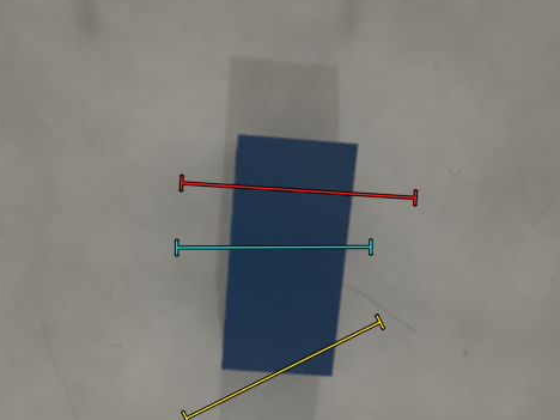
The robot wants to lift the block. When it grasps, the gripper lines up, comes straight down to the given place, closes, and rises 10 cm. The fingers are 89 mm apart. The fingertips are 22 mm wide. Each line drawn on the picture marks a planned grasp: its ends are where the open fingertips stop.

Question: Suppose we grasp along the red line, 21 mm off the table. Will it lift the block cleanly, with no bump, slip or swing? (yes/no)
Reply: yes
